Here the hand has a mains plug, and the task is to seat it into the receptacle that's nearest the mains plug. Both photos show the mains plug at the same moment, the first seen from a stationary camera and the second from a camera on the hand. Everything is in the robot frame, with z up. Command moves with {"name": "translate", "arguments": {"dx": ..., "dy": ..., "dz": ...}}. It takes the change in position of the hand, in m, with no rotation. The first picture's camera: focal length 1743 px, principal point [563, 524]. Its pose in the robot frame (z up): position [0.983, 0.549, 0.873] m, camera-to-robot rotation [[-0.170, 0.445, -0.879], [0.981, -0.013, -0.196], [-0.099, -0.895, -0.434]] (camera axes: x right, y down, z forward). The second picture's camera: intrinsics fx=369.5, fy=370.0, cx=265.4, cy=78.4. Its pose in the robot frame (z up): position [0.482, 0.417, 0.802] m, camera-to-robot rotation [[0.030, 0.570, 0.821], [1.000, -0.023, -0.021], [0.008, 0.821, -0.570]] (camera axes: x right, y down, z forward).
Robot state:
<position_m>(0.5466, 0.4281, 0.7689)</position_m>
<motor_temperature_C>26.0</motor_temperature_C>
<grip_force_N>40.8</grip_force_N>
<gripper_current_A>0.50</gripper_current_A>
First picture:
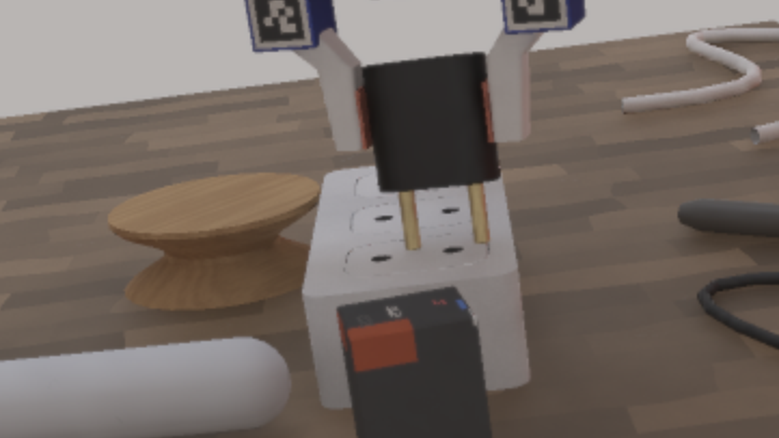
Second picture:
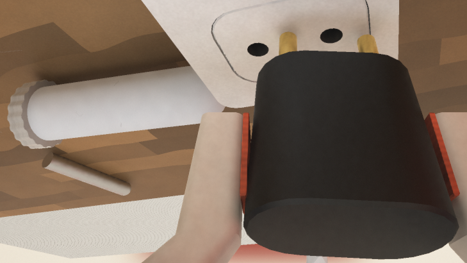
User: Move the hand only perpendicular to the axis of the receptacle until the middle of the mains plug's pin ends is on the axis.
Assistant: {"name": "translate", "arguments": {"dx": 0.0024, "dy": -0.0080, "dz": 0.0000}}
